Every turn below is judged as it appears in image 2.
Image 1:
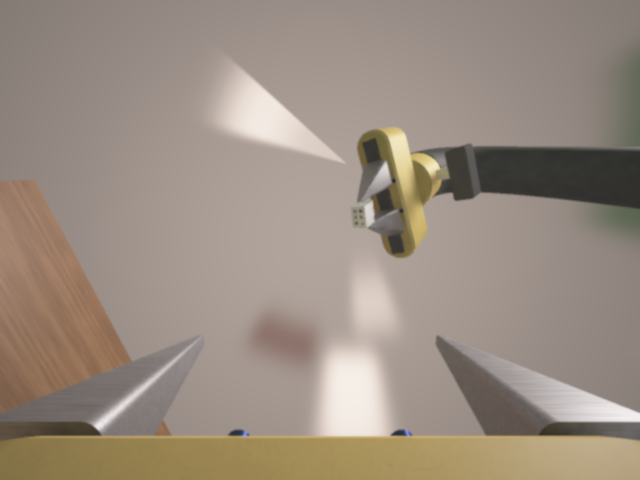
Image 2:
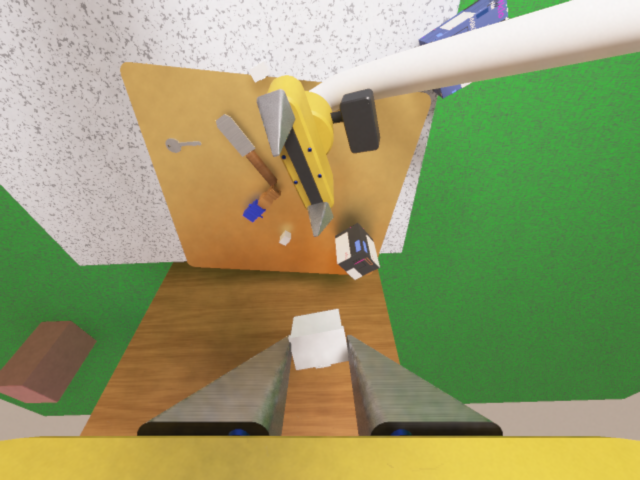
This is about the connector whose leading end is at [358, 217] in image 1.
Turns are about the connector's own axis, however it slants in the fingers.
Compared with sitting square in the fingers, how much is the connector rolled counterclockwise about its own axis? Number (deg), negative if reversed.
+11
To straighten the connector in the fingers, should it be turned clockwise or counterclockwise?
Clockwise
